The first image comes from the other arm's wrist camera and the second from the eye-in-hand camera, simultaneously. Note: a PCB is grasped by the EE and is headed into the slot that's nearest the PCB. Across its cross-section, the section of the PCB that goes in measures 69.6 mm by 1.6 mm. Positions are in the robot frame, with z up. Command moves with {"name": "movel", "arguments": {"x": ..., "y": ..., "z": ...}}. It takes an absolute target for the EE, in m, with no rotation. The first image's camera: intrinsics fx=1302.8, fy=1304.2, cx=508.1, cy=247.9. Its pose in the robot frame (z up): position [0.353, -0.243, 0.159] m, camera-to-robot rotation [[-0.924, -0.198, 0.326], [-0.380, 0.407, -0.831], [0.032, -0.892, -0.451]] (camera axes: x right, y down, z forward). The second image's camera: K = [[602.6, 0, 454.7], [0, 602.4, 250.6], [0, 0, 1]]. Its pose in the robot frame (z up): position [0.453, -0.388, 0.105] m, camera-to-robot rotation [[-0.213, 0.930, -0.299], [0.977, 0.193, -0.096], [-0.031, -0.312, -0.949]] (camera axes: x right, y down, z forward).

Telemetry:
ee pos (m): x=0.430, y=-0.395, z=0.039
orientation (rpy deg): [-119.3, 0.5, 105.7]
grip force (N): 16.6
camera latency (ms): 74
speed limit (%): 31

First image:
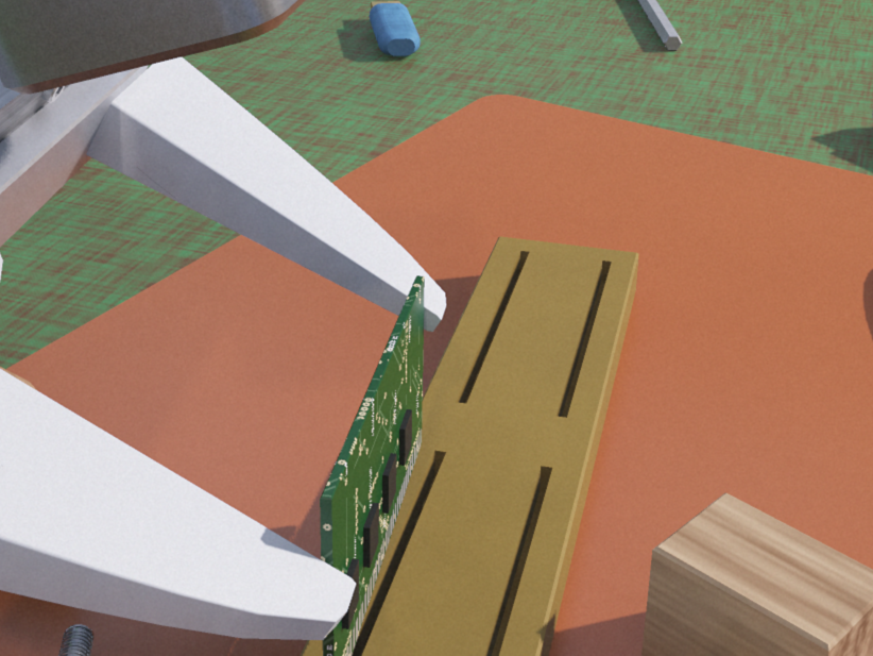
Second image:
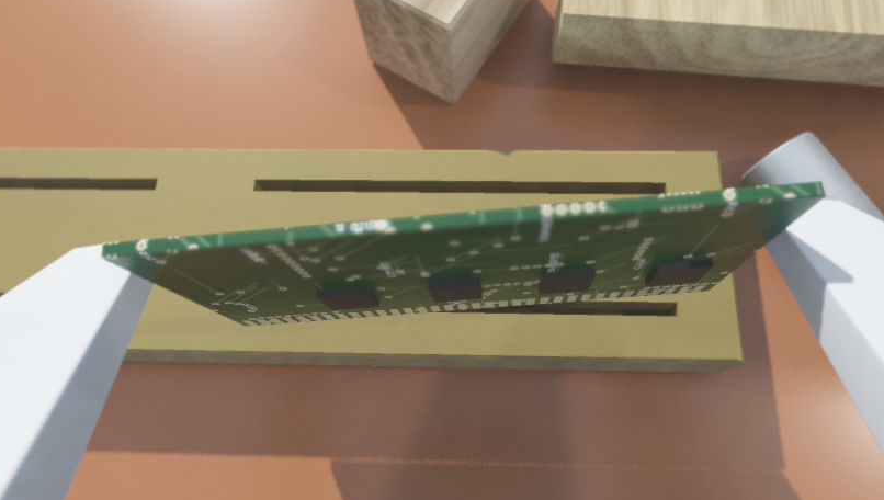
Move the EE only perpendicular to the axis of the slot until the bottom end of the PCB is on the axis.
{"name": "movel", "arguments": {"x": 0.430, "y": -0.398, "z": 0.039}}
